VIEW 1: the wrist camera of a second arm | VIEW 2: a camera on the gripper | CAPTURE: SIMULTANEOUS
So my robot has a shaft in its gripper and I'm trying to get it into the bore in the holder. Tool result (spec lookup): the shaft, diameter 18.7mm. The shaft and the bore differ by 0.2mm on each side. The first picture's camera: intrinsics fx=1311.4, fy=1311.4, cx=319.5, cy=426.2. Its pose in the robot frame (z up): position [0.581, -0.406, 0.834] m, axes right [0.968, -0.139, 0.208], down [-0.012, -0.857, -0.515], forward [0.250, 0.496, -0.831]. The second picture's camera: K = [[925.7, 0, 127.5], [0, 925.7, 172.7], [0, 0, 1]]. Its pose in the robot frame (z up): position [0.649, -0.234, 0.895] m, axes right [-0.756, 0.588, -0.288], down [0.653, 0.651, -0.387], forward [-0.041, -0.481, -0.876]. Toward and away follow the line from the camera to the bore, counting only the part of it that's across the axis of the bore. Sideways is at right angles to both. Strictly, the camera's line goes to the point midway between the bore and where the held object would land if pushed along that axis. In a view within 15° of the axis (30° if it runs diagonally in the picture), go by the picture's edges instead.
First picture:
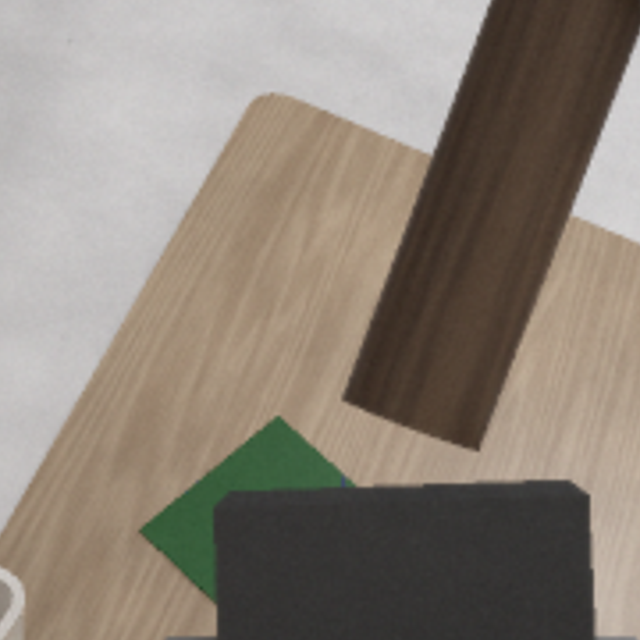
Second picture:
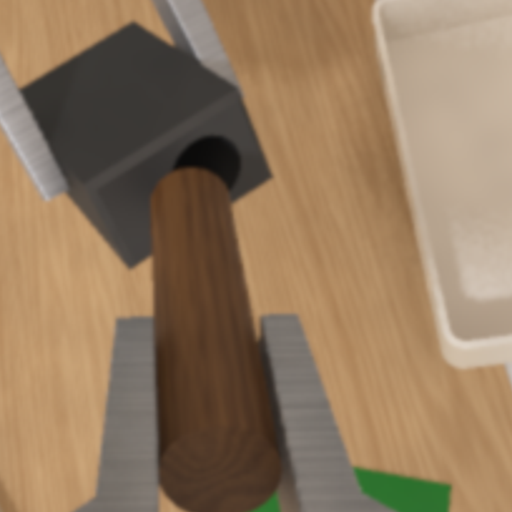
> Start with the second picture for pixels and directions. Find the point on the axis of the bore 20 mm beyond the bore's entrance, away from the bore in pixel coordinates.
(248, 206)
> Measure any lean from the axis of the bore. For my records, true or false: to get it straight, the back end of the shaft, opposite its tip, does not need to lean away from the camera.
False
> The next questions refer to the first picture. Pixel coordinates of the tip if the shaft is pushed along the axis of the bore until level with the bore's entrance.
(412, 485)
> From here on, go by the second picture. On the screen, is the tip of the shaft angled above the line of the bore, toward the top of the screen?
Yes
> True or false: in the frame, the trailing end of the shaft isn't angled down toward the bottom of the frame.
False
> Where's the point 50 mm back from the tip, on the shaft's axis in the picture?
(204, 330)
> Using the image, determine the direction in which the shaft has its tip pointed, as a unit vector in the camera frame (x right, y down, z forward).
[0.01, -0.44, 0.90]
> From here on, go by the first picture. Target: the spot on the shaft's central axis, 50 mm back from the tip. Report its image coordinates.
(552, 48)
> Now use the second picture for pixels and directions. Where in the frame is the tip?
(190, 204)
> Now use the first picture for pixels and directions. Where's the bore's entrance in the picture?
(341, 487)
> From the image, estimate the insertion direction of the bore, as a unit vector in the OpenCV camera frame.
[0.04, 1.00, -0.05]
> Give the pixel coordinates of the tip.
(409, 424)
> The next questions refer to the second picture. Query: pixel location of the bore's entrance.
(206, 171)
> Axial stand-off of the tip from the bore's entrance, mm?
7.7 mm
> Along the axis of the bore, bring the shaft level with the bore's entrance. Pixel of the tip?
(175, 190)
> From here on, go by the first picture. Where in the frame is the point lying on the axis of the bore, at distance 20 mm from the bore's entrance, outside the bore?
(336, 330)
